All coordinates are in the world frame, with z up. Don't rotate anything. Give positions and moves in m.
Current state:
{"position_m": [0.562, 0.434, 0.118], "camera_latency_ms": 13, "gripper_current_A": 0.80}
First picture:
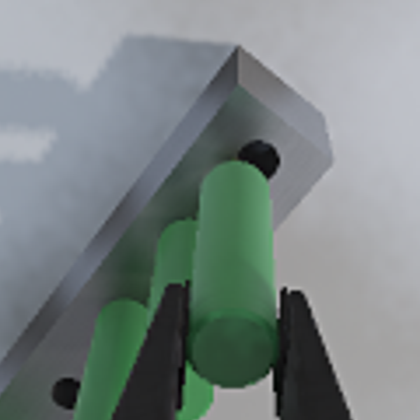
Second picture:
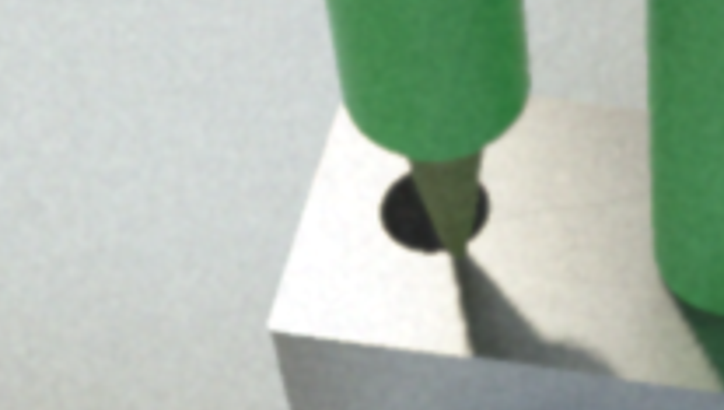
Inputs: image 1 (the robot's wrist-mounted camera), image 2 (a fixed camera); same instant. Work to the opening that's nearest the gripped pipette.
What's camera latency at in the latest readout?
13 ms
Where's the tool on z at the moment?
0.118 m
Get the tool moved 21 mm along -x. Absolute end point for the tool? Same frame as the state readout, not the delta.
[0.541, 0.434, 0.118]
